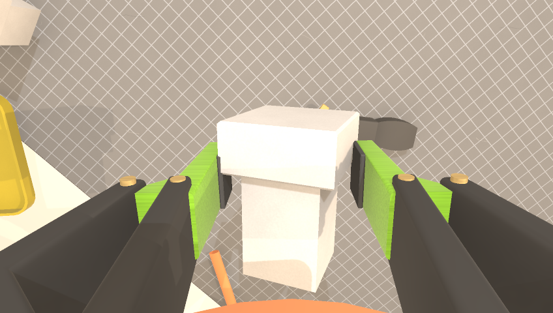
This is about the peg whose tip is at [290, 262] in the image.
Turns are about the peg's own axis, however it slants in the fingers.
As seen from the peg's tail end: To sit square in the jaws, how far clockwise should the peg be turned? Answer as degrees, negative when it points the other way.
-20
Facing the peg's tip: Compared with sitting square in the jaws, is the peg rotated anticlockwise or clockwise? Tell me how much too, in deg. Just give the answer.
Anticlockwise, 20°
